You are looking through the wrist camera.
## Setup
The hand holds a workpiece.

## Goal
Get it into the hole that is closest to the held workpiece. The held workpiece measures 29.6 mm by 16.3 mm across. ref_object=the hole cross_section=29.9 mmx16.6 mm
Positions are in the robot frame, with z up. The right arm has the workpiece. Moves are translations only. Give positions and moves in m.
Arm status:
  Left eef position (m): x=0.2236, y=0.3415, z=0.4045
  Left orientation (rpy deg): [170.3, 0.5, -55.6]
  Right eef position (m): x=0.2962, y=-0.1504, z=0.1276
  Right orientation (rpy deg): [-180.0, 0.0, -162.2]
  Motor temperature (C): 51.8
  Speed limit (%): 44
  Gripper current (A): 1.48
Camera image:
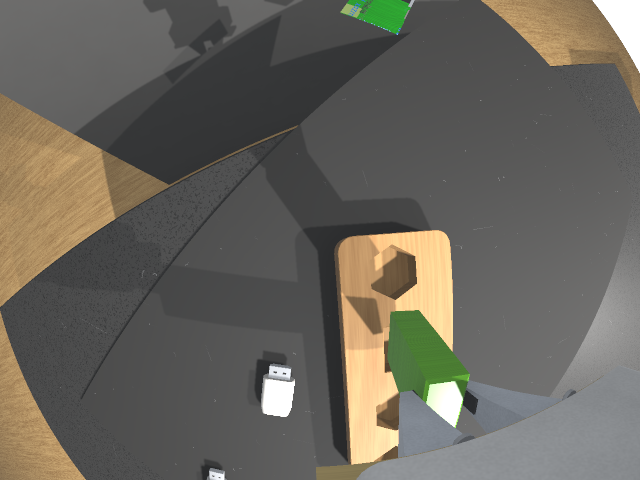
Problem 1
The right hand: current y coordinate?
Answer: -0.1504
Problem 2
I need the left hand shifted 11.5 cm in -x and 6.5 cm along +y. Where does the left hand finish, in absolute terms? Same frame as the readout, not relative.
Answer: x=0.1086, y=0.4065, z=0.4045
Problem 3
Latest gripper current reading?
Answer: 1.48 A
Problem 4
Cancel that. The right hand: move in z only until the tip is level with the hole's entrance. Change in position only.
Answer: x=0.0000, y=0.0000, z=-0.0119
